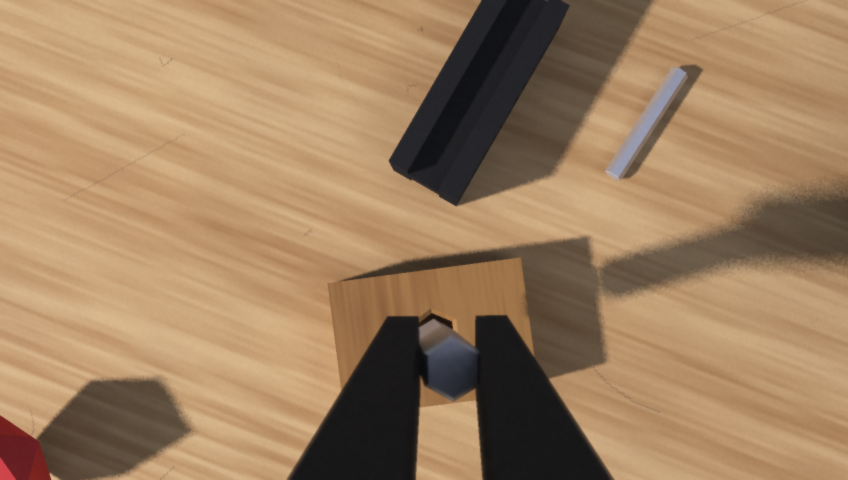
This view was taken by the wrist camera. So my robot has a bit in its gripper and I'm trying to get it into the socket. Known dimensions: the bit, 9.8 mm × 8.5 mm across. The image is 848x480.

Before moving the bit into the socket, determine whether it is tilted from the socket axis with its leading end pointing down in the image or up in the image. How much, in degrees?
0°
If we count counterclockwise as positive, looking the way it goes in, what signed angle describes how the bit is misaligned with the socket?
-7°
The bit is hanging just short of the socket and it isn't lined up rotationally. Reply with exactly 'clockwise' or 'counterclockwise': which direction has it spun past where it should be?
clockwise
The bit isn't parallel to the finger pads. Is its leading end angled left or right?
left
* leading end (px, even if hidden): (433, 342)
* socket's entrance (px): (434, 335)
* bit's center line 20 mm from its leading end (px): (440, 352)
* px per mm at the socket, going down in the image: 4.4
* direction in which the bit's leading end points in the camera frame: [-0.05, 0.04, 1.00]
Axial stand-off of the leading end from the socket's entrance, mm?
Hard to tell when looking along the axis: roughly 7 to 26 mm. A look from the side would settle it.
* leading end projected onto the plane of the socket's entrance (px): (435, 335)
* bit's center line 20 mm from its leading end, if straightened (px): (432, 353)
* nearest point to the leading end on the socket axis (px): (433, 342)
